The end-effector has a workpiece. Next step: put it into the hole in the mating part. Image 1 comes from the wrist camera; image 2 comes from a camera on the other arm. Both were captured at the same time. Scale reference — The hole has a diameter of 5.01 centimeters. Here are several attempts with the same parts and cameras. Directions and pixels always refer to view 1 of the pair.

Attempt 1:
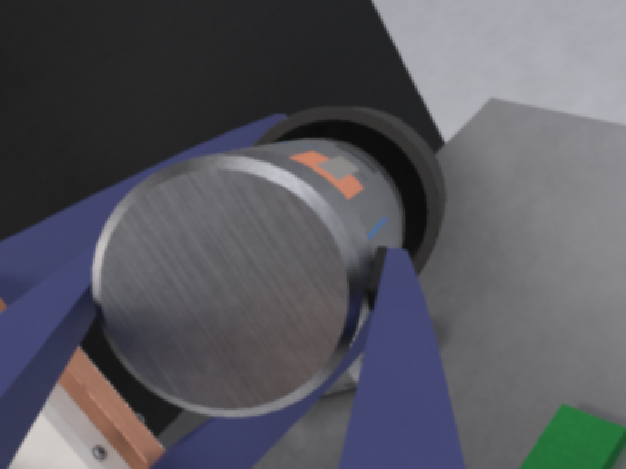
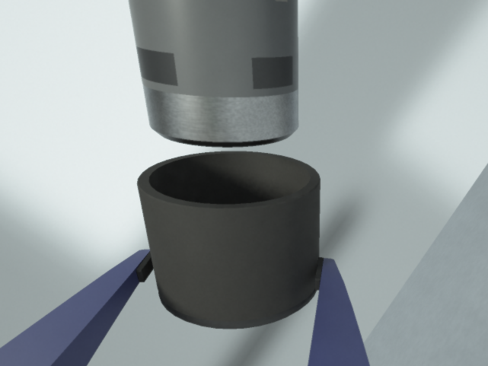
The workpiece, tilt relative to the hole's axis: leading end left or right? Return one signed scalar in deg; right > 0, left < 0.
0
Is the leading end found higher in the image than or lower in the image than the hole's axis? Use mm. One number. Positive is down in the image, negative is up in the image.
0.9
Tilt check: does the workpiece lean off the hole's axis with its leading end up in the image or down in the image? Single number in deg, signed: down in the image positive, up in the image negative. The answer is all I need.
0
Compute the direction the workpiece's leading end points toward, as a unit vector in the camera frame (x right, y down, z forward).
[-0.03, -0.17, 0.99]

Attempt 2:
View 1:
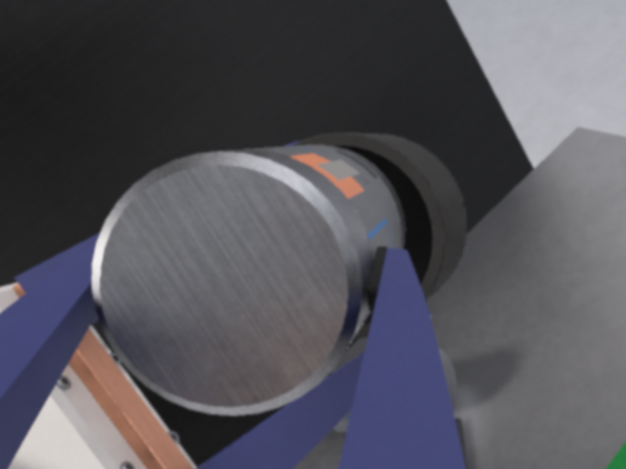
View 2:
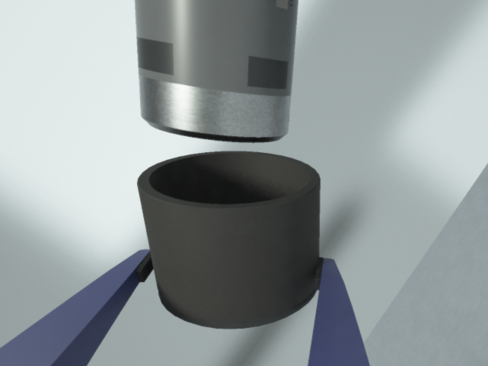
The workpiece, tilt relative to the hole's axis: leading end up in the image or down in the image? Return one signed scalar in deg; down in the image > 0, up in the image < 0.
-3
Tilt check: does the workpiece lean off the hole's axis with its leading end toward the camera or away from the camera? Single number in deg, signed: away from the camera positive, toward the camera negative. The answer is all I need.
7
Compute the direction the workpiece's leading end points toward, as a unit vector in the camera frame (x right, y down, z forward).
[-0.03, -0.14, 0.99]
